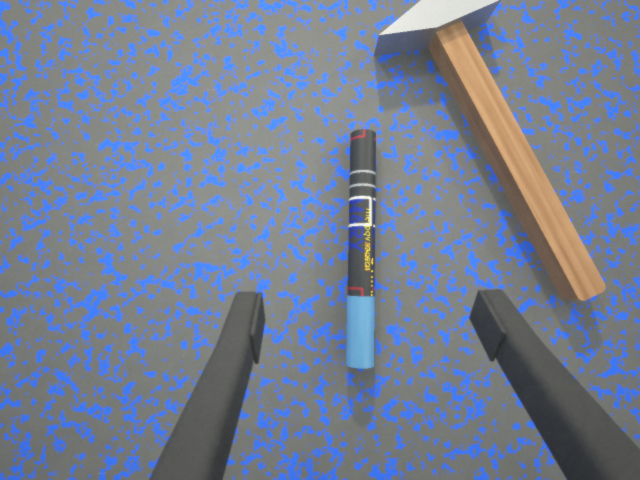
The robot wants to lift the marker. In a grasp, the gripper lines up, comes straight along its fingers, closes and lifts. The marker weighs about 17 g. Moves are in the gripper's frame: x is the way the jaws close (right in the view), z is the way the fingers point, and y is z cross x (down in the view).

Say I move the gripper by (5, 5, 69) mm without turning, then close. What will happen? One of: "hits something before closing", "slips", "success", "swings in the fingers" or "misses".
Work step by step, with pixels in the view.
Open fingertips: (286, 231) and (436, 230)
Their height above the table: 11 mm
Way in: clear.
The fingers overlap it by 13 mm from their tips.
Width at the pads: 15 mm
Once gripped, the pads press on it head-on.
Weight: about 17 g
Center of mass: (361, 246)
The pads can hold that.
Answer: success

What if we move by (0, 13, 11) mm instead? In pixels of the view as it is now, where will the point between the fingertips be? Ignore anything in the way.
(363, 308)

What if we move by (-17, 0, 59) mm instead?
(325, 231)

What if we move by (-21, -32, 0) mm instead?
(320, 243)

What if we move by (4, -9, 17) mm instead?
(375, 264)

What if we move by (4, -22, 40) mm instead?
(369, 214)

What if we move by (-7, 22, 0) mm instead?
(351, 339)

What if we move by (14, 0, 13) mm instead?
(395, 285)

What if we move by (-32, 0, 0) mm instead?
(294, 305)
